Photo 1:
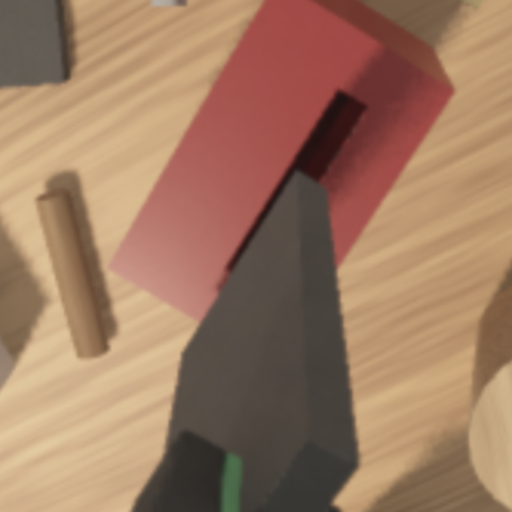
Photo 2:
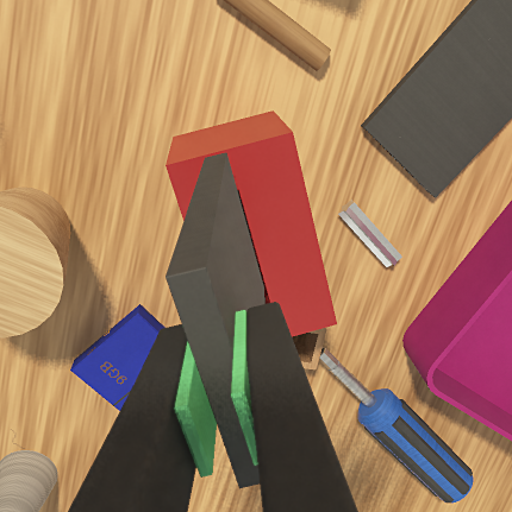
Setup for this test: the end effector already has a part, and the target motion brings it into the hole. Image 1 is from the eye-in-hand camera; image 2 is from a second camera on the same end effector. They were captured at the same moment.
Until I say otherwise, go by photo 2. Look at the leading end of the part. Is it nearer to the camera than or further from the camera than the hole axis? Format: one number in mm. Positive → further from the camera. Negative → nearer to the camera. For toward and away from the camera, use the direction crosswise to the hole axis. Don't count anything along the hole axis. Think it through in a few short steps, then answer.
Photo 2: tip at (235, 225), hole at (246, 256)
Photo 1: tip at (251, 272), hole at (294, 189)
Let g be the gap along the axis, d the offset away from photo 2's camera, and s the offset to the right in photo 2
s ≈ -1.5 mm
In photo 2 it looks -10.1 mm out along the axis: 0.32 g + 0.95 d + 0.01 s = -10.1
In photo 1 it looks 17.5 mm out along the axis: 0.28 g - 0.86 d - 0.43 s = 17.5
Solving: g = 13.6 mm, d = -15.2 mm
Answer: -15.2
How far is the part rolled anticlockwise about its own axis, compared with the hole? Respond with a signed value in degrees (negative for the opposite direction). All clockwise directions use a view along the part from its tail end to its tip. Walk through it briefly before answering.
Across its tip, its midline runs from (225, 227) to (246, 222)
Matched to the hole, that would run from (225, 227) to (246, 222)
So it's rolled about 0°
Answer: 0
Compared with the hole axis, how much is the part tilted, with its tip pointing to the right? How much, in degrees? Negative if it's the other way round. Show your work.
Tip at (235, 225)
50 mm back along its center line: (231, 285)
If it were straight, that would be at (246, 281)
The difference has a component of 14.9 px to the left
At about 4.11 px/mm, that's 14.9 / 4.11 = 3.6 mm
Its tail end leans asin(3.6 / 50) = 4° that way, so its tip points to the right
Answer: +4
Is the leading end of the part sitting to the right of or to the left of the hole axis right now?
Left
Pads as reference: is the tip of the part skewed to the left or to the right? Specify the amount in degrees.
0 degrees
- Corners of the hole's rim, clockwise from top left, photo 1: (338, 88), (368, 106), (253, 286), (224, 269)
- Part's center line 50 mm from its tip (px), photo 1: (243, 395)
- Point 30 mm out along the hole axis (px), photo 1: (286, 235)
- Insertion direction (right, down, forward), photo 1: [0.06, -0.35, 0.93]
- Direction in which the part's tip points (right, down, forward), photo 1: [0.00, -0.39, 0.92]
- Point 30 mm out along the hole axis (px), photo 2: (252, 287)
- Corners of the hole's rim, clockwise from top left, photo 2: (217, 195), (238, 190), (272, 310), (253, 316)
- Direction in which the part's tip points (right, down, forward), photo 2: [-0.08, -0.43, 0.90]
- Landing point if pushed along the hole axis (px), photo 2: (233, 214)
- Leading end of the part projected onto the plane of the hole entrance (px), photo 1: (257, 249)
